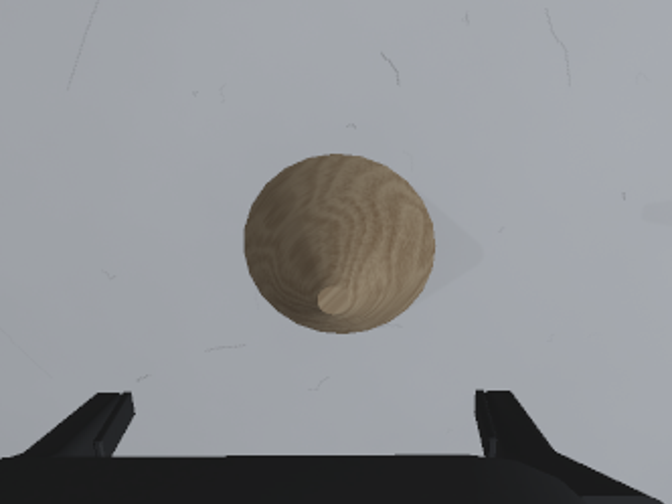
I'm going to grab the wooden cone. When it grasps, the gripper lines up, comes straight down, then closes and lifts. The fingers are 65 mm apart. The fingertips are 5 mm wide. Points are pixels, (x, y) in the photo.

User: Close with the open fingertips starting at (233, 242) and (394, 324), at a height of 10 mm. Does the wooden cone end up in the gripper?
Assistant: No
